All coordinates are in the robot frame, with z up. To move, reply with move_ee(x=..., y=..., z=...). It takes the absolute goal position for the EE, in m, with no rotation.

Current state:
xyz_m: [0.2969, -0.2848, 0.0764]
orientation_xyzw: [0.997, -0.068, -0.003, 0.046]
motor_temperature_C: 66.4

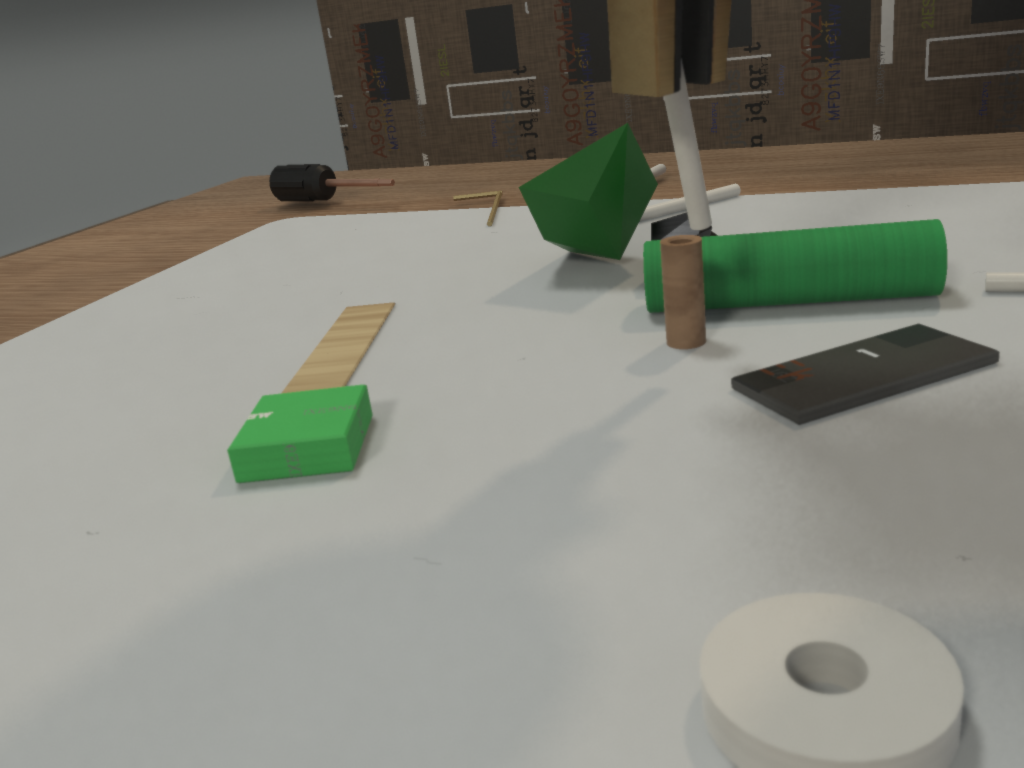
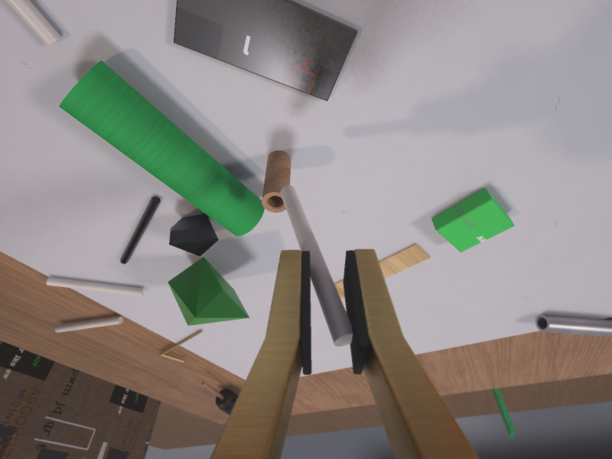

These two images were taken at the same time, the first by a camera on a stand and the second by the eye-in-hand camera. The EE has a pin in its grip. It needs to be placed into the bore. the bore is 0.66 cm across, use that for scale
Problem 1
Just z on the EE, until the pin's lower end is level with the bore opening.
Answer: move_ee(x=0.2969, y=-0.2848, z=0.0694)

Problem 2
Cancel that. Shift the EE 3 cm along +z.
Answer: move_ee(x=0.2969, y=-0.2848, z=0.1064)
